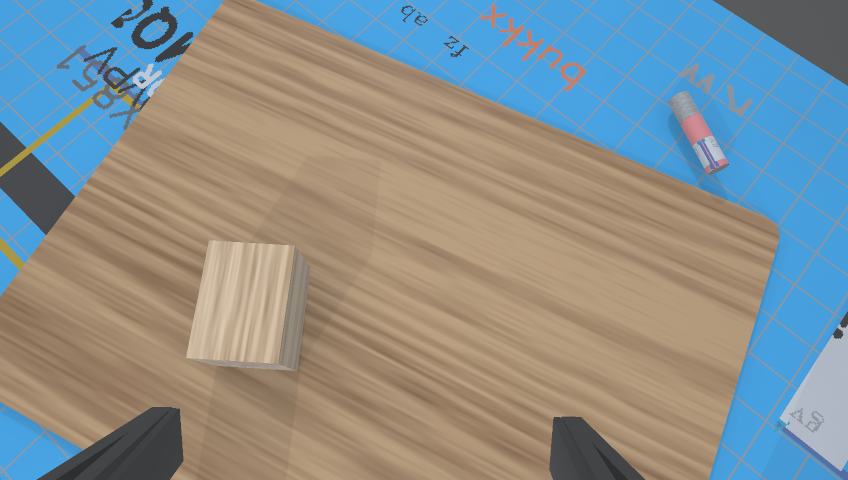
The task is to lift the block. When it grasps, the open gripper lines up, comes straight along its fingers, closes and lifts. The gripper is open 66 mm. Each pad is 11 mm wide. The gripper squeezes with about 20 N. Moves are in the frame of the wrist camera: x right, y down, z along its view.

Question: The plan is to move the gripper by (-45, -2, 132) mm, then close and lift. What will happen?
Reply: A finger hits the block on the way in.
